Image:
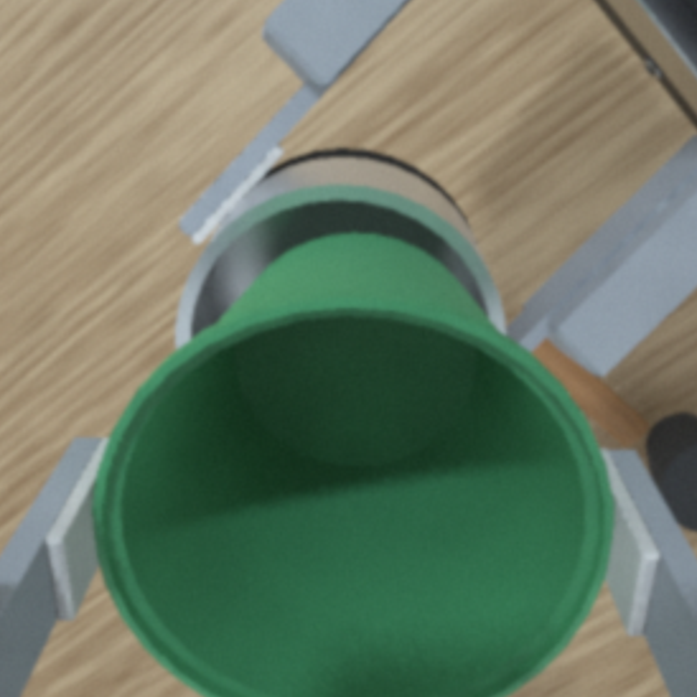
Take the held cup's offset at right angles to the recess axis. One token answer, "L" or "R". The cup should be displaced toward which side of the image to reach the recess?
L

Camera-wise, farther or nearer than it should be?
Farther

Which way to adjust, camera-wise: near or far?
Near.
